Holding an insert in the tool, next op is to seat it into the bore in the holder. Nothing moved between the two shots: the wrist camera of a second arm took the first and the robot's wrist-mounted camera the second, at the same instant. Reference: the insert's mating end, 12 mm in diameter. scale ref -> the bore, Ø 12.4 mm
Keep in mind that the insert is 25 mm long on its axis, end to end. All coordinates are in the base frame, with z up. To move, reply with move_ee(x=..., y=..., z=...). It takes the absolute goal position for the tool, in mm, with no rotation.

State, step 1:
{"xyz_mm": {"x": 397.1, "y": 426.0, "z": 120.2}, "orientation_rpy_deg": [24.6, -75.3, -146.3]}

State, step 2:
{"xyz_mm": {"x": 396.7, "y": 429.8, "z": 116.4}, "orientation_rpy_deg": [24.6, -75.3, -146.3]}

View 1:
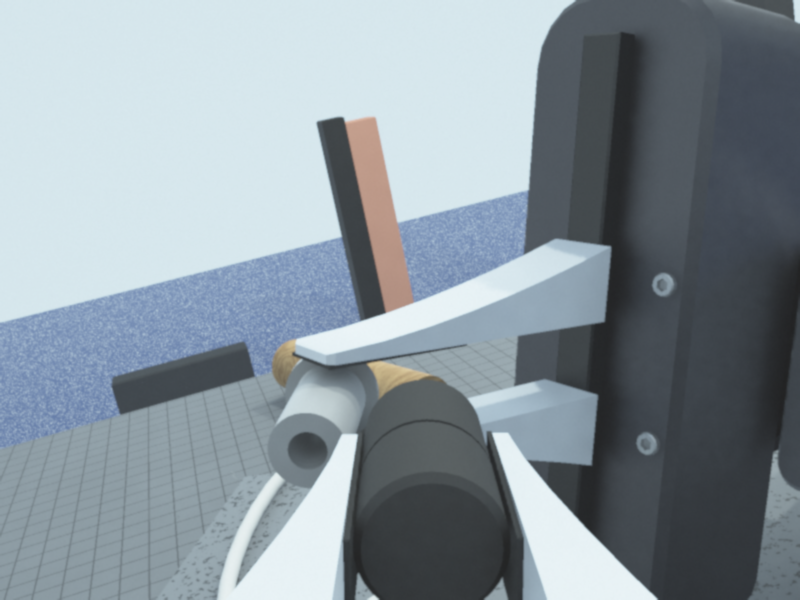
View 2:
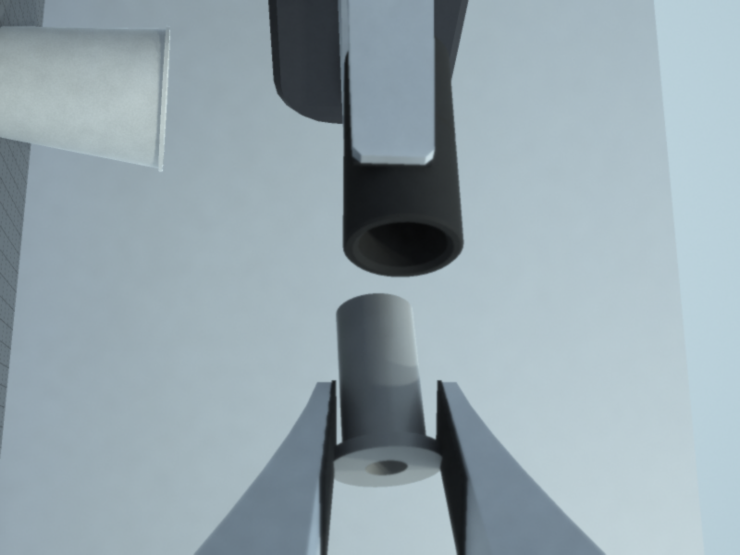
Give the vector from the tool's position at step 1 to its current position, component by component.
{"x": -0.4, "y": 3.8, "z": -3.8}
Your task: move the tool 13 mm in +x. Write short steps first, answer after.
Now at {"x": 396.7, "y": 429.8, "z": 116.4}
Move by {"x": 13.0, "y": 0.0, "z": 0.0}
x: 396.7 + 13.0 = 409.7
y: 429.8 + 0.0 = 429.8
z: 116.4 + 0.0 = 116.4
=> move_ee(x=409.7, y=429.8, z=116.4)
